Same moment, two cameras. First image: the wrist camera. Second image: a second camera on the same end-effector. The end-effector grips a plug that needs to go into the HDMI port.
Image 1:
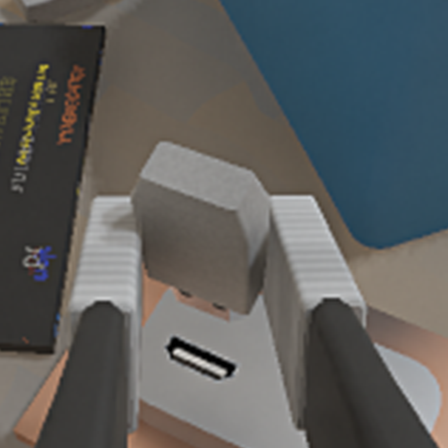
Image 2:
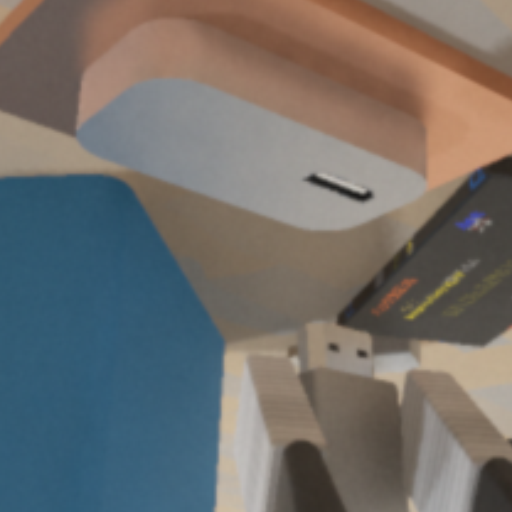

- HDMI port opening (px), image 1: x=199, y=360
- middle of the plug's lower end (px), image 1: x=209, y=301
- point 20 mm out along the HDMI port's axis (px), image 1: x=201, y=309
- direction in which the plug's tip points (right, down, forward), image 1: [0.09, 0.58, 0.81]
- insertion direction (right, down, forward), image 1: [0.01, 0.64, 0.77]
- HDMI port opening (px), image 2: x=341, y=187
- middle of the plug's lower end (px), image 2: x=337, y=331
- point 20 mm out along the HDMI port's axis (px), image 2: x=339, y=290
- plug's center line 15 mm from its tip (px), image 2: x=343, y=415
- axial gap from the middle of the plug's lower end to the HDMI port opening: 28.8 mm
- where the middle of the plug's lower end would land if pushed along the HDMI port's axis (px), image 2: x=341, y=177
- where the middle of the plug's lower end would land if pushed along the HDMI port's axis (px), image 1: x=204, y=376

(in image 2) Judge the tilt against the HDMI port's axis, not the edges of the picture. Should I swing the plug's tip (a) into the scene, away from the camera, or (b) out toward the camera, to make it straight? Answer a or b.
b

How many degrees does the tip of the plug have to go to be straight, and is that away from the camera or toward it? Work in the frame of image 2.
3.4°, toward the camera

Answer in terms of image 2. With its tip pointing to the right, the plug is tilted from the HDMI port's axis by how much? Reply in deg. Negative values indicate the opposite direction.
-5.0

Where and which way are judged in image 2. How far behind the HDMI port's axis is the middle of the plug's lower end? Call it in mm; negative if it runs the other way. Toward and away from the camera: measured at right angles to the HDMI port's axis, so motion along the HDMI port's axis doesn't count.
-3.8
